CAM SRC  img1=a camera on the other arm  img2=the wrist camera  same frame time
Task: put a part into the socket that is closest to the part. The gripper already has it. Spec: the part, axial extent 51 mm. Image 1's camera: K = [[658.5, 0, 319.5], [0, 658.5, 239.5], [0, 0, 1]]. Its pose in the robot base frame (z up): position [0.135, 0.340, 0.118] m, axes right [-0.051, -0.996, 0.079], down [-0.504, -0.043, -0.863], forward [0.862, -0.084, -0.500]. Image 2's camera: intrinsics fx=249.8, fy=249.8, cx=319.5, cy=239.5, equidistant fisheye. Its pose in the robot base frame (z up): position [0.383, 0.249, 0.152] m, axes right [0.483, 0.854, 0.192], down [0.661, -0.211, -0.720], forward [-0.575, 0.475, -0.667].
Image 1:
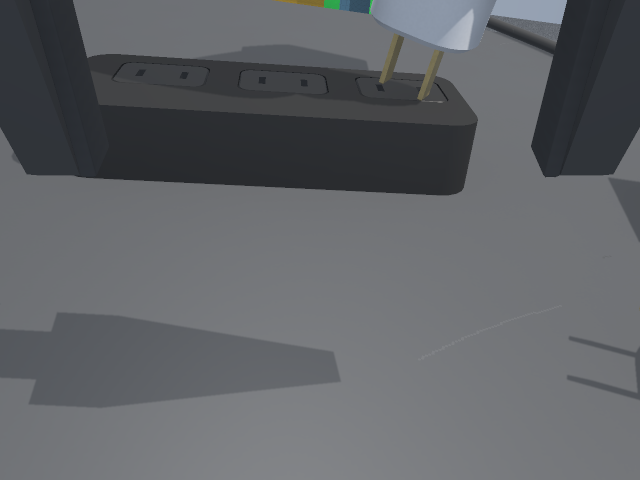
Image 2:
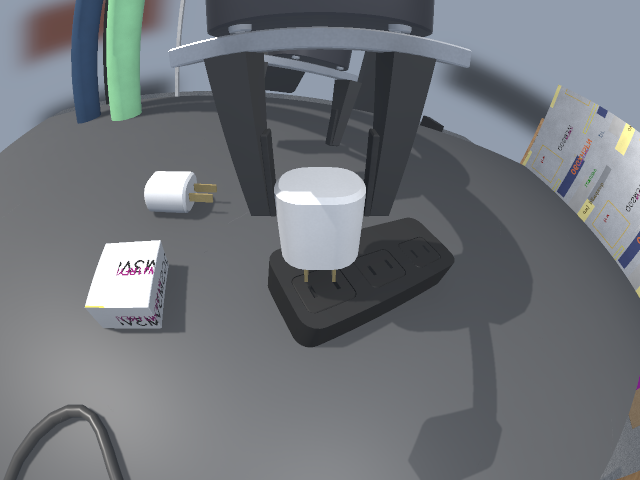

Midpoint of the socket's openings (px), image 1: (400, 89)
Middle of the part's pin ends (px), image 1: (403, 89)
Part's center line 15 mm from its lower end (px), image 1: (419, 41)
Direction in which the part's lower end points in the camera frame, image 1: [-0.24, 0.78, 0.58]
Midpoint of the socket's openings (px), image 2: (324, 287)
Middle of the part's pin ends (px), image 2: (320, 277)
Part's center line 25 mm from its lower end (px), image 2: (320, 237)
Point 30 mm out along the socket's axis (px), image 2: (340, 241)
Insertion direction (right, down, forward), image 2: [-0.19, 0.72, 0.67]
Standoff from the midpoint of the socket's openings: 2 mm
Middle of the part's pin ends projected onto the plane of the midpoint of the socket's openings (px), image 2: (319, 279)
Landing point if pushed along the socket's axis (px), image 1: (402, 94)
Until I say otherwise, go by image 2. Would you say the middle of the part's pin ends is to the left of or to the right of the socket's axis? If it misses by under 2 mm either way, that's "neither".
Left
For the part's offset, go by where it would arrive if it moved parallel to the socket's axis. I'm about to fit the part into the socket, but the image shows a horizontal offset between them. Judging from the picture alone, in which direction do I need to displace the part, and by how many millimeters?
Right, 4 mm.
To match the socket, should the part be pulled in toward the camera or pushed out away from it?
Pulled in
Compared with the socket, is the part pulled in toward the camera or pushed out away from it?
Pushed out
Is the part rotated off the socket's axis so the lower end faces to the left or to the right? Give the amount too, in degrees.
11 degrees right
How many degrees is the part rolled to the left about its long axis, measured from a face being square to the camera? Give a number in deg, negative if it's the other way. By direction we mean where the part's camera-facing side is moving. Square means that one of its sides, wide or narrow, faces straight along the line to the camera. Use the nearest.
0
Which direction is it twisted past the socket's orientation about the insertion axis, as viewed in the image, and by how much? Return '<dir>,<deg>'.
clockwise,30
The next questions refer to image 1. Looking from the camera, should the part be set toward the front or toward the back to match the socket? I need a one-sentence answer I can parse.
It should be set toward the back.
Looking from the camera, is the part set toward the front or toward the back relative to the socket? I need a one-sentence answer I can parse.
It is set toward the front.
